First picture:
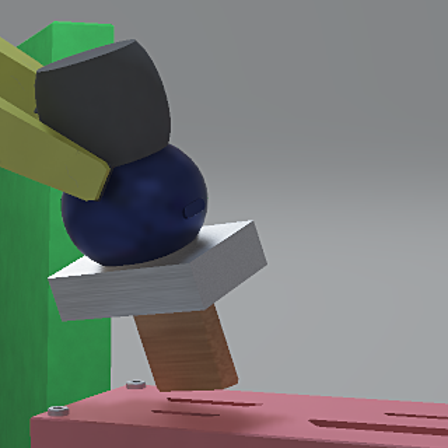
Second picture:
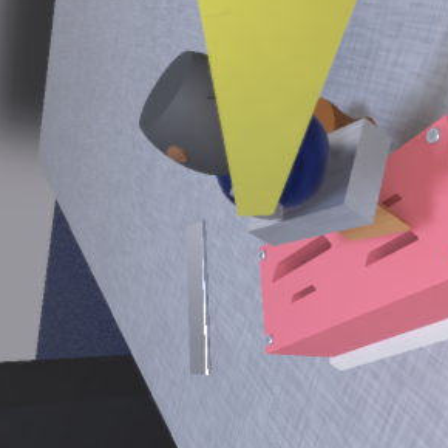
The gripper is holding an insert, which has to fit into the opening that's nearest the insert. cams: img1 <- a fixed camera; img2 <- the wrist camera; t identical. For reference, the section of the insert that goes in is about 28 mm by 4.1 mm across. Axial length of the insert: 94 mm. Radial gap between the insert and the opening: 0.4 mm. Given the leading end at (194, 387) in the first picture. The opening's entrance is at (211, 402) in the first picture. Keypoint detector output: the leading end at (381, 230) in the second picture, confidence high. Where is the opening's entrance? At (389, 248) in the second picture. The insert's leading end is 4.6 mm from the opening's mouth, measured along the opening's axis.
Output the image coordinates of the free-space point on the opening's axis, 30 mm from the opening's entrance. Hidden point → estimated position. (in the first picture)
(206, 291)
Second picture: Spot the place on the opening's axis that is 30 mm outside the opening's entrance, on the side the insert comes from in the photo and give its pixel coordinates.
(321, 236)
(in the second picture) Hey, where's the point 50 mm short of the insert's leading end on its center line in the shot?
(278, 164)
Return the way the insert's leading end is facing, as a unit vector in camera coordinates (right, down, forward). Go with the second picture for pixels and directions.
[0.79, 0.42, 0.45]
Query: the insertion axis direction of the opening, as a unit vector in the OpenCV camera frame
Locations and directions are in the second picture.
[0.89, 0.13, 0.43]
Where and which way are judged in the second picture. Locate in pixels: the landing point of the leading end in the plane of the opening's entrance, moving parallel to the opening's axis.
(391, 232)
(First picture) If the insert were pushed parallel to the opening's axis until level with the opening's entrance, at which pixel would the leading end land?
(194, 405)
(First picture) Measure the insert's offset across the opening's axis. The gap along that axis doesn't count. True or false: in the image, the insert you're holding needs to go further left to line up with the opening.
False
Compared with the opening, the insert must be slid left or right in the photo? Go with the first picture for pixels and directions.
Right
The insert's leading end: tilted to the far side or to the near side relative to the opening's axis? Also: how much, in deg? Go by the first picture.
far side, 10°
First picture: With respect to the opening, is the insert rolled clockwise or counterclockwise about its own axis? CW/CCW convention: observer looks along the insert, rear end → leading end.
clockwise
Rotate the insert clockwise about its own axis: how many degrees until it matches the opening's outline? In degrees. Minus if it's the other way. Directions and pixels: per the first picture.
-11
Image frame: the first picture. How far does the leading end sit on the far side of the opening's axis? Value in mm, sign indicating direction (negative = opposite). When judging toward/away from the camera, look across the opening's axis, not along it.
-3.6
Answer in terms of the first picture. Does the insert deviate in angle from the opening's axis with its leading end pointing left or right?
right
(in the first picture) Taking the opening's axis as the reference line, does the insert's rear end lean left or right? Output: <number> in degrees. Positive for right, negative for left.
-15
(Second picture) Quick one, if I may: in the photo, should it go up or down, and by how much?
Down, 5.7 mm
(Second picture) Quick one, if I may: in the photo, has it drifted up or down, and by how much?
Up, 5.7 mm
